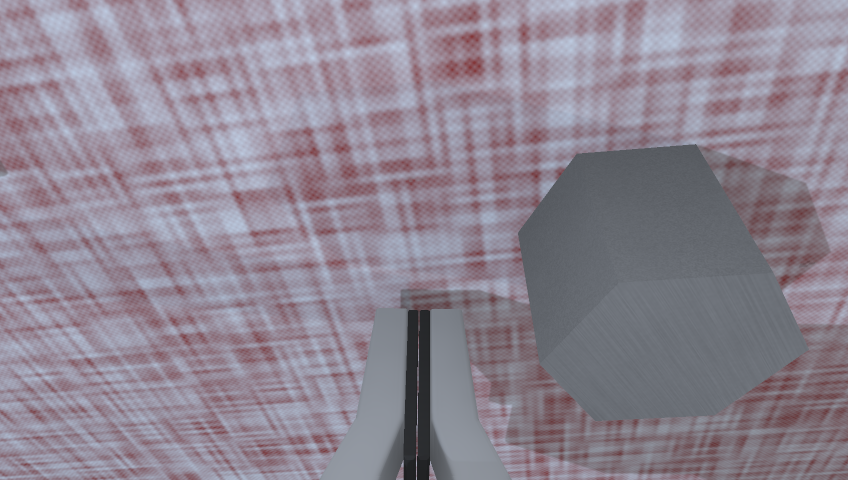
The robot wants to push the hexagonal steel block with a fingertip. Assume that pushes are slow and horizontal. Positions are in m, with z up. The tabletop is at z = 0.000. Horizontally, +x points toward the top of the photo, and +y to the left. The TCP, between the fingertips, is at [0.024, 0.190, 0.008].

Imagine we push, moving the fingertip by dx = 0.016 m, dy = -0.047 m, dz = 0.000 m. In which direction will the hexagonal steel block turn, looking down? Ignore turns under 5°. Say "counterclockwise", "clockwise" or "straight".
counterclockwise
